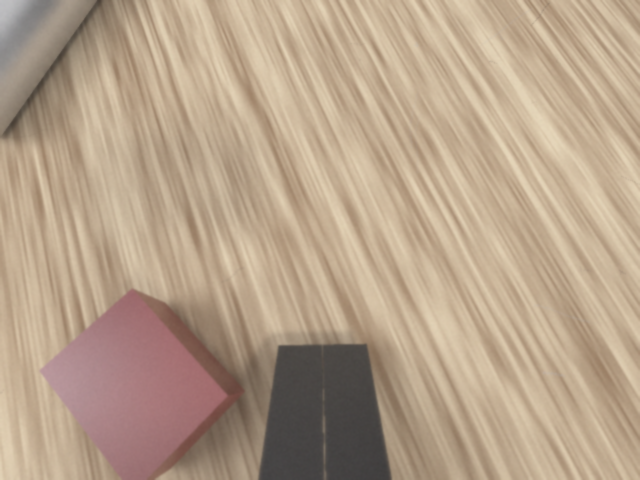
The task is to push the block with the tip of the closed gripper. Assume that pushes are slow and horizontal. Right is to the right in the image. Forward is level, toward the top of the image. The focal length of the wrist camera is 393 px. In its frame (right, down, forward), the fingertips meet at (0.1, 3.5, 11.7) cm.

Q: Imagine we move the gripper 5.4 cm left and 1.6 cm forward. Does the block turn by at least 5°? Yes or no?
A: Yes

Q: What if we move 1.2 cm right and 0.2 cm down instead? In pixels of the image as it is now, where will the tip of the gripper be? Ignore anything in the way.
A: (362, 357)
